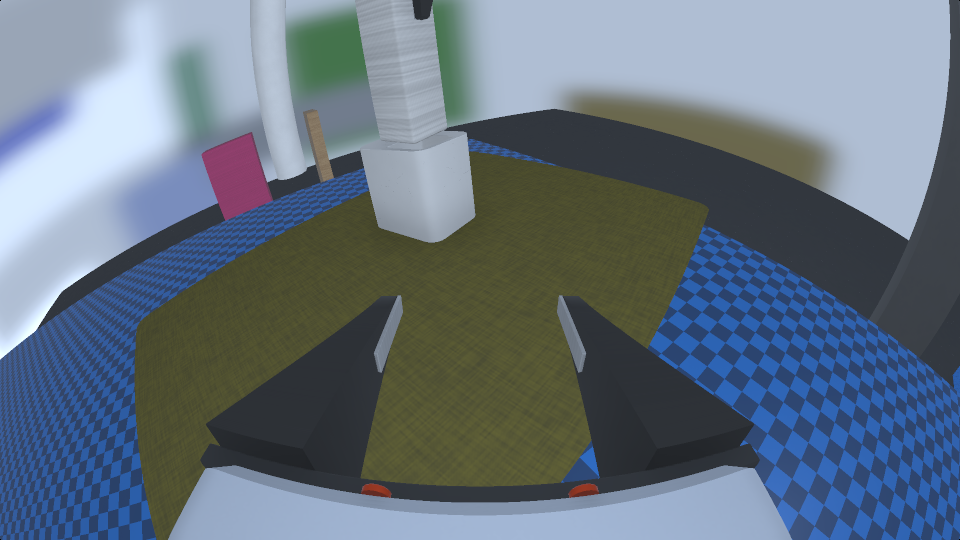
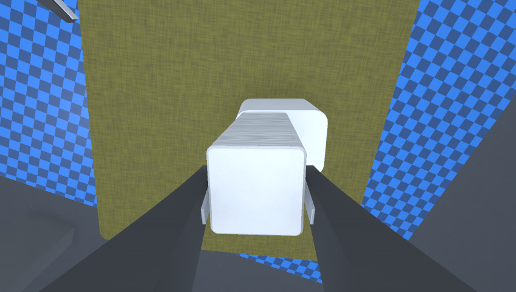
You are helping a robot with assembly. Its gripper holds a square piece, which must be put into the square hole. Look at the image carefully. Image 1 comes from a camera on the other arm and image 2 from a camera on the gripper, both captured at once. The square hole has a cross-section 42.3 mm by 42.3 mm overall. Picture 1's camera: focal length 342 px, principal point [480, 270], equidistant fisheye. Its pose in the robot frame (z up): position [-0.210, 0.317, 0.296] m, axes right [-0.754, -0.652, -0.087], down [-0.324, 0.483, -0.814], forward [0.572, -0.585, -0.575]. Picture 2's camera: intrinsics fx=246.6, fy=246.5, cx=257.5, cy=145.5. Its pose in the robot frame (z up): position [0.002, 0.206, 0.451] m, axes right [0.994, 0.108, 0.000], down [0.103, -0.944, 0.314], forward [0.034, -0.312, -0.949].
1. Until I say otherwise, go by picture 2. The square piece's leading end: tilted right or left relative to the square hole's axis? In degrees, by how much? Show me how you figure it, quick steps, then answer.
Leading end at [264, 135]
50 mm back along its center line: [261, 150]
If it were straight, that would be at [265, 155]
The difference has a component of 3.3 px left
At about 1.45 px/mm, that's 3.3 / 1.45 = 2.3 mm
Its rear end leans asin(2.3 / 50) = 3° that way, so its leading end points right
So: right, 3 deg
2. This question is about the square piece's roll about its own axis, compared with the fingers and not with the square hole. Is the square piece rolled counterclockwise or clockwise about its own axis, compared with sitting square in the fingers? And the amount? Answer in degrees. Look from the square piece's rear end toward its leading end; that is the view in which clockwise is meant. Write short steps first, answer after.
Across its leading end, its midline runs from [242, 135] to [286, 135]
Square in the fingers, that would run from [242, 135] to [286, 135]
So it's rolled about 0°
So: 0 deg
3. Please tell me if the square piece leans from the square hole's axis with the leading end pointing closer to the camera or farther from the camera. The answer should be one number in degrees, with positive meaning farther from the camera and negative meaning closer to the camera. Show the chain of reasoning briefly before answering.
Leading end at [264, 135]
50 mm back along its center line: [261, 150]
If it were straight, that would be at [265, 155]
The difference has a component of 4.9 px closer to the camera
At about 1.36 px/mm, that's 4.9 / 1.36 = 3.6 mm
Its rear end leans asin(3.6 / 50) = 4° that way, so its leading end points farther from the camera
So: +4
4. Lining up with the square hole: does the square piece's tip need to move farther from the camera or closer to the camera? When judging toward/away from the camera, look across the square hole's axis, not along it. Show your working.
Picture 2: leading end at [264, 135], square hole at [264, 139]
Picture 1: leading end at [414, 134], square hole at [420, 141]
Let g be the gap along the axis, d the offset away from picture 2's camera, and s the offset to the right in picture 2
s ≈ -0.1 mm
In picture 2 it looks -3.8 mm out along the axis: 0.29 g + 0.96 d = -3.8
In picture 1 it looks 6.5 mm out along the axis: 0.98 g + 0.16 d + 0.14 s = 6.5
Solving: g = 7.7 mm, d = -6.3 mm
So: farther
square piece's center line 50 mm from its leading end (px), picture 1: [404, 75]
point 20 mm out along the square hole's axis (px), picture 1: [416, 118]
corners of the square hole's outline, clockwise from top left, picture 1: [385, 147], [419, 134], [455, 135], [420, 149]
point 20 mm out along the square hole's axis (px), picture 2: [265, 146]
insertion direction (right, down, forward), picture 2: [0.00, -0.31, 0.95]
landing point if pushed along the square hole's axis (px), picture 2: [263, 133]
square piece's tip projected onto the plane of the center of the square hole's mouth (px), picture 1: [415, 143]
